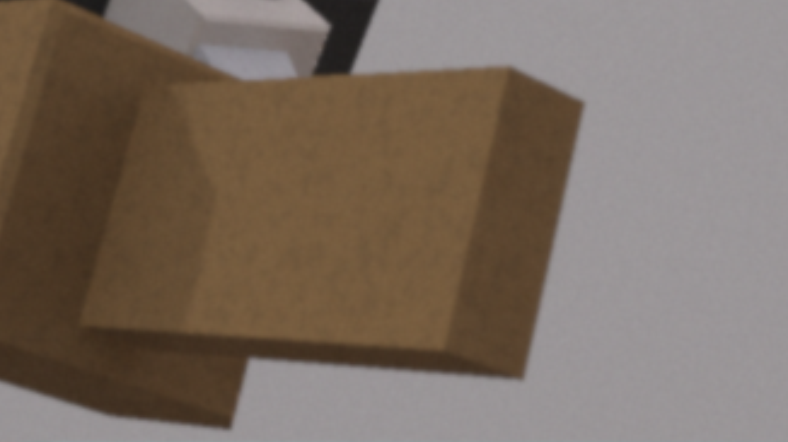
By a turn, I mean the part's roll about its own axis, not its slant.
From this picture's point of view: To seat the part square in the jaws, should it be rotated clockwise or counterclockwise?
Counterclockwise
